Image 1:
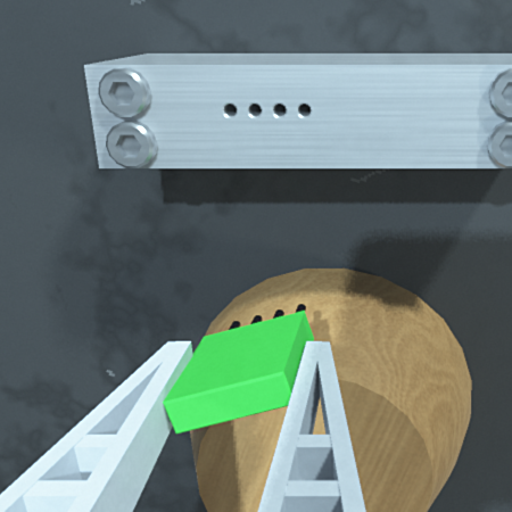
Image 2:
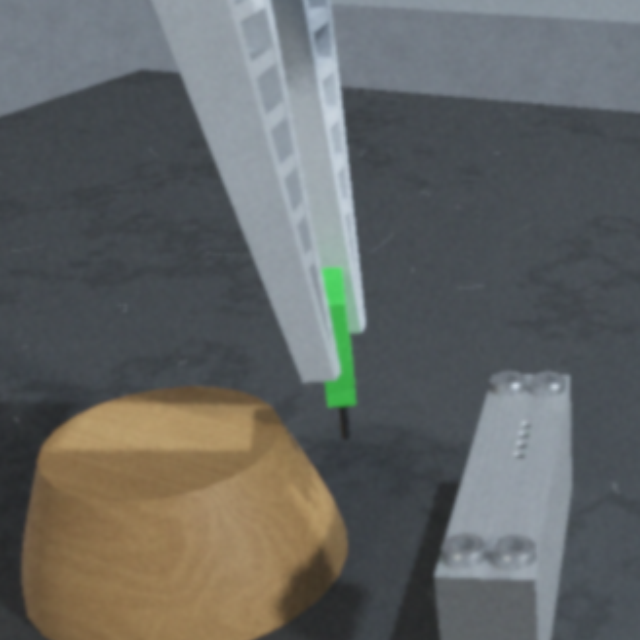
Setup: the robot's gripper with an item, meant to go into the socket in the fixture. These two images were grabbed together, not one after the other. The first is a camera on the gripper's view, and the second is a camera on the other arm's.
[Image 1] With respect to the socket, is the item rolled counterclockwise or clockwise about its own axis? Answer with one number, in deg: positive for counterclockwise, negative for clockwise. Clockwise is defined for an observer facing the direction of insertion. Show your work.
Across its tip, its midline runs from (232, 325) to (305, 306)
Matched to the socket, that would run from (230, 316) to (307, 316)
So it's rolled about 15° counterclockwise
=> 15
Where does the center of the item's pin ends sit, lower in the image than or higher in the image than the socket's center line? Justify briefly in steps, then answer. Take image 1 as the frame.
Tip at (268, 316), socket at (267, 110)
Gap along the axis ≈ 1.8 mm
Pushed straight in, it lands at (271, 311)
Its miss has a component of 201.2 px down in the image
Scale that way ≈ 6.47 px/mm
Offset = 201.2 / 6.47 = 31.1 mm
=> lower
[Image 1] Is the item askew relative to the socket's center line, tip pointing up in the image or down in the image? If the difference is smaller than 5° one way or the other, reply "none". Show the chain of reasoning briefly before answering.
Tip at (268, 316)
20 mm back along its center line: (239, 380)
If it were straight, that would be at (237, 383)
The difference has a component of 2.9 px up in the image
At about 7.04 px/mm, that's 2.9 / 7.04 = 0.4 mm
Its tail end leans asin(0.4 / 20) = 1° that way, so its tip points down in the image
=> none
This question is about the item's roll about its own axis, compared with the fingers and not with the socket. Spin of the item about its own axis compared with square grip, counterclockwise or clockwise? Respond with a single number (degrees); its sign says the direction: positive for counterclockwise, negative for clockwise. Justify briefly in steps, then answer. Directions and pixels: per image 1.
Across its tip, its midline runs from (232, 325) to (305, 306)
Square in the fingers, that would run from (230, 316) to (307, 316)
So it's rolled about 15° counterclockwise
=> 15
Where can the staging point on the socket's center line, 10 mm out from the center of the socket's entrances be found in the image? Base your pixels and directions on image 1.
(251, 121)
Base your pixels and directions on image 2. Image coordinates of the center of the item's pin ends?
(345, 422)
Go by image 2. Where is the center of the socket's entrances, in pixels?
(522, 440)
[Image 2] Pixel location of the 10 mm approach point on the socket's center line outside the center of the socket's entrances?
(520, 388)
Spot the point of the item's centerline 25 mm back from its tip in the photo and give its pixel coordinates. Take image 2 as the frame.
(329, 288)
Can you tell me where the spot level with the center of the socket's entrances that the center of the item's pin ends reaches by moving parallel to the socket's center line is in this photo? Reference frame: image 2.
(346, 431)
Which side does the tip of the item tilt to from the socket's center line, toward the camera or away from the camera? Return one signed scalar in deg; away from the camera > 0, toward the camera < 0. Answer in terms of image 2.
1
